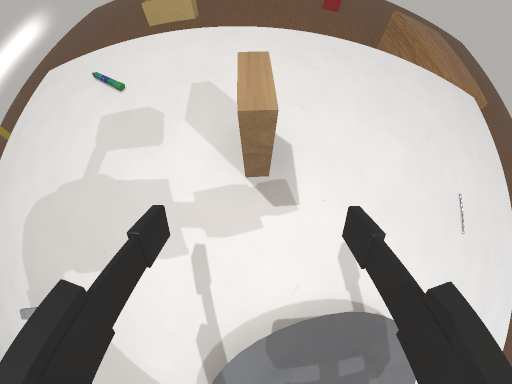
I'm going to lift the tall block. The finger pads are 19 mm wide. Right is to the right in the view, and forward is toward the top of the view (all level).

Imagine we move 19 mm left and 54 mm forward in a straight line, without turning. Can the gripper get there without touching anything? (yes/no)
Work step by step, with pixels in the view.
Path of the gripper's tip: [256, 223] to [226, 141]
Height above the table: 48 mm to 48 mm
Nothing is in the way.
Answer: yes
